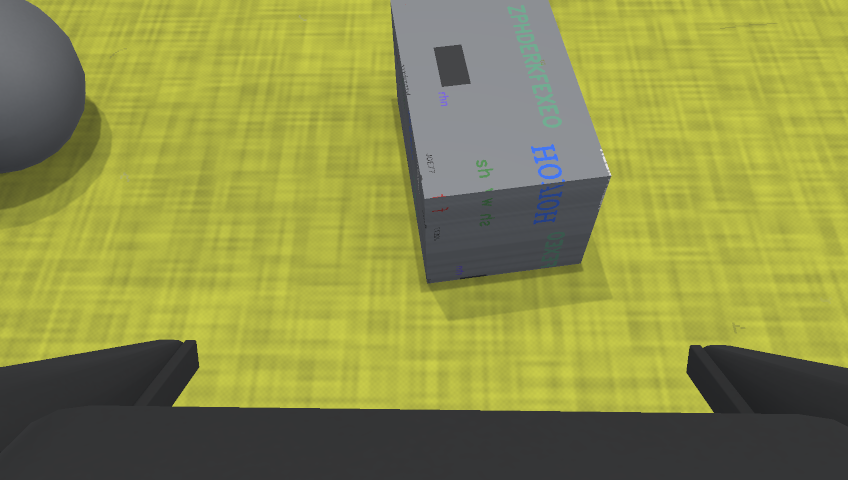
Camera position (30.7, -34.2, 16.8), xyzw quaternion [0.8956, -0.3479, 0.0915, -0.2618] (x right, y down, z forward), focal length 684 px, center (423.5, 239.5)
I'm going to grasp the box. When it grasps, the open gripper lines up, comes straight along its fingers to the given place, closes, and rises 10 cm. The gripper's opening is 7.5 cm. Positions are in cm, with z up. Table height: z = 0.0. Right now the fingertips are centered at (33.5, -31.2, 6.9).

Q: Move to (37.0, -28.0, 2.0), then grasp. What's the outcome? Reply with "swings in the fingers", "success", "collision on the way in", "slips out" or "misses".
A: misses
